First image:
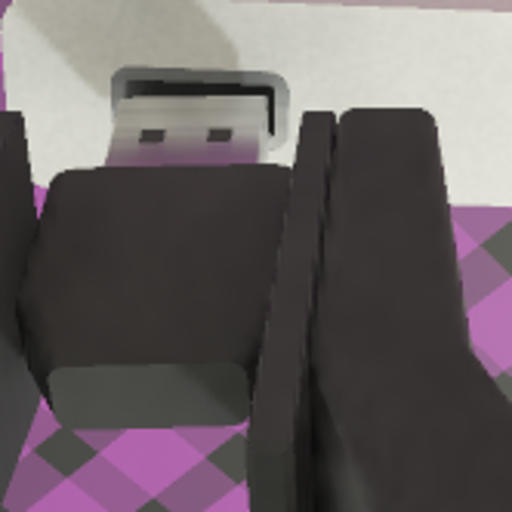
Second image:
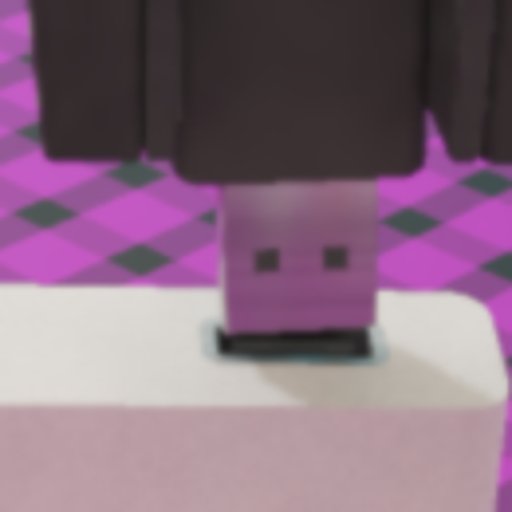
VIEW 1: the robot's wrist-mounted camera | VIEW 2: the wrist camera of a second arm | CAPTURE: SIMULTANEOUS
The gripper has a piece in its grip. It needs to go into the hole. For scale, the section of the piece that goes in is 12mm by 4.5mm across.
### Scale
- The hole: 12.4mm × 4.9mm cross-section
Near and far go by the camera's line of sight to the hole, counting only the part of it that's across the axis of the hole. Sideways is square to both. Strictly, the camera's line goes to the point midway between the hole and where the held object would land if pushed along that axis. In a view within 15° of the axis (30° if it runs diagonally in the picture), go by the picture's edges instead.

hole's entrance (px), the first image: (200, 108)
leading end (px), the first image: (195, 117)
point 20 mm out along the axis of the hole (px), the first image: (160, 228)
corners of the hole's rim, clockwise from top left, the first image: (124, 79), (274, 85), (274, 138), (127, 132)
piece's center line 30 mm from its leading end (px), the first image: (153, 377)
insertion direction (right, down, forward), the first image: [0.00, -0.41, 0.91]
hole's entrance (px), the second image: (294, 341)
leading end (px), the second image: (297, 321)
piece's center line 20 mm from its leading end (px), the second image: (295, 57)
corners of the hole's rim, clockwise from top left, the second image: (213, 324), (369, 326), (375, 358), (216, 356)
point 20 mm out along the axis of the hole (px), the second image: (308, 95)
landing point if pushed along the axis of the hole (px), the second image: (296, 341)
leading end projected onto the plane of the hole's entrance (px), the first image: (198, 108)
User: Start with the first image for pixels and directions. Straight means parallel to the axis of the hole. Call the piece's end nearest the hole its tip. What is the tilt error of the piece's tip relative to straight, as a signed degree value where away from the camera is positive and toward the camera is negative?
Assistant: -8°
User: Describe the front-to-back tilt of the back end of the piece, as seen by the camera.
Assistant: Leaning away from the camera
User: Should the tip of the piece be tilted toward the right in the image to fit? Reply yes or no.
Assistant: yes
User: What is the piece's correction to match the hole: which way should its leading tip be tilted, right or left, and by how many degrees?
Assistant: Right, 5 degrees
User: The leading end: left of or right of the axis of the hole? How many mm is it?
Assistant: left, 0.2 mm
